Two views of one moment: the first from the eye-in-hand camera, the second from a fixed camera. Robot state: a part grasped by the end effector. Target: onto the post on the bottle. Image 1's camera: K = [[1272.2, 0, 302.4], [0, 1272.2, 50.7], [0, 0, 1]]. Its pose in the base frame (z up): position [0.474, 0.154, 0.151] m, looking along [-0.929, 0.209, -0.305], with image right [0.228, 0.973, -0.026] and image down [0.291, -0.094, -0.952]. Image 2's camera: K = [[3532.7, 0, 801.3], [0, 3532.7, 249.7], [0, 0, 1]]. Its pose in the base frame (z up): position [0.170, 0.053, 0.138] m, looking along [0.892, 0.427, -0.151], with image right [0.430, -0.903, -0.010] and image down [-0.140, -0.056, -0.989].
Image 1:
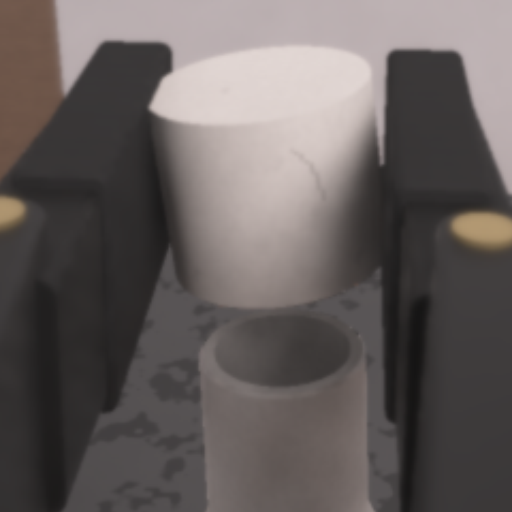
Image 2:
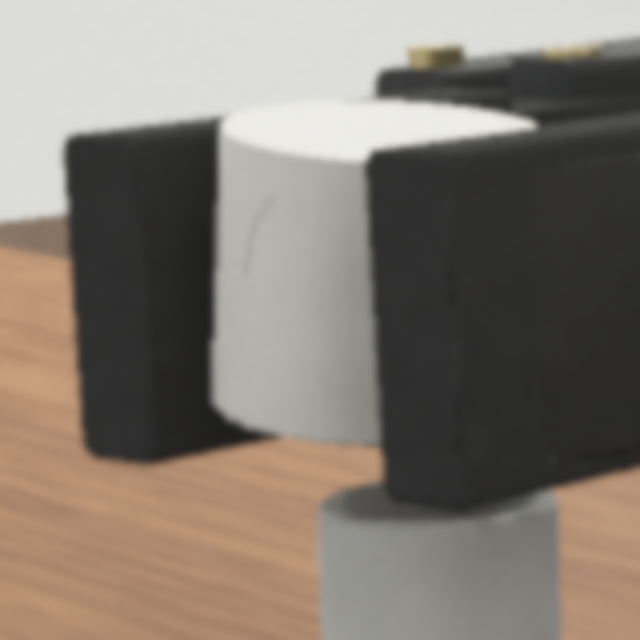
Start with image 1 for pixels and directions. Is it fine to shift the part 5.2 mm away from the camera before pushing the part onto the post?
No. That move goes the wrong way. Tilt the part's back end 5 deg right, pivoting on its leading end. Move the part 5.2 mm toward the camera. Then push it straight on.
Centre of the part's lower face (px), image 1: (282,256)
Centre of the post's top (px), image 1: (282,349)
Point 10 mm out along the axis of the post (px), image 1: (279,255)
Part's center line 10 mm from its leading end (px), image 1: (269,163)
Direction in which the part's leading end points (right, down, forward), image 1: [0.12, 0.95, 0.30]
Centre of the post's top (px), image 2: (438,499)
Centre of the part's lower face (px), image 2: (377,405)
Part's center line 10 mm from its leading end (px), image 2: (383,256)
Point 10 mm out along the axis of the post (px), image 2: (434,352)
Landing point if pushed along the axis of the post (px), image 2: (381,513)
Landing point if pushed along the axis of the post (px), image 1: (285,321)
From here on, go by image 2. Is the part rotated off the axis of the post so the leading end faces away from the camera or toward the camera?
Away
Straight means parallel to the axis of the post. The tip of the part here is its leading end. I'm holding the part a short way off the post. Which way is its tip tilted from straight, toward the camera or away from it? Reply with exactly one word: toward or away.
away
